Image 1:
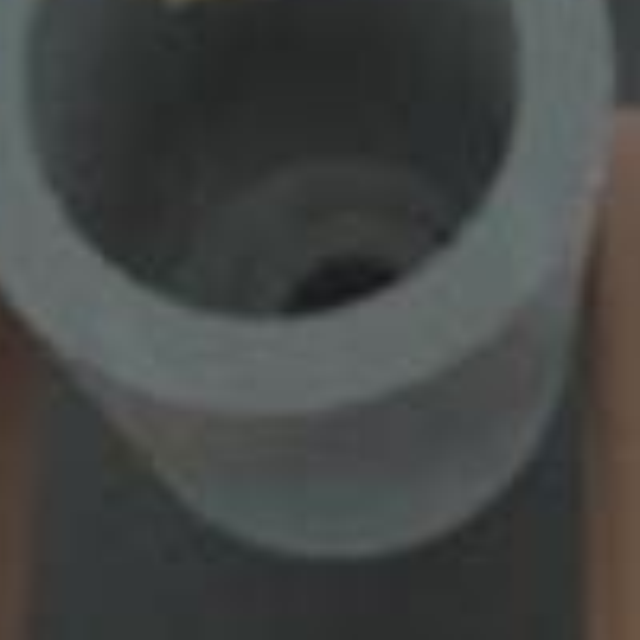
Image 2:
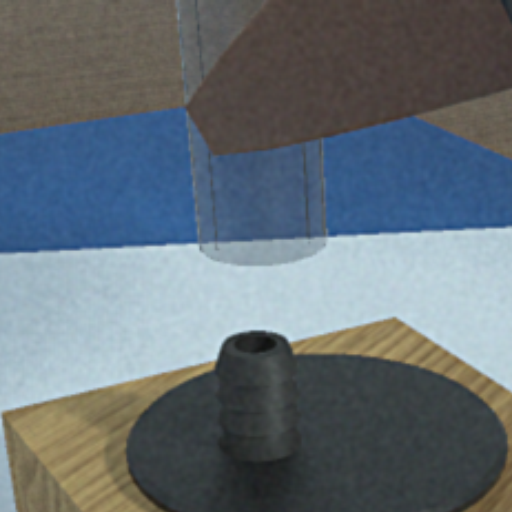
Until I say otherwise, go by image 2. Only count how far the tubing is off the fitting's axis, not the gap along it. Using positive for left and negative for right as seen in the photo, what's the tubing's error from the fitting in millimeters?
-1.6 mm
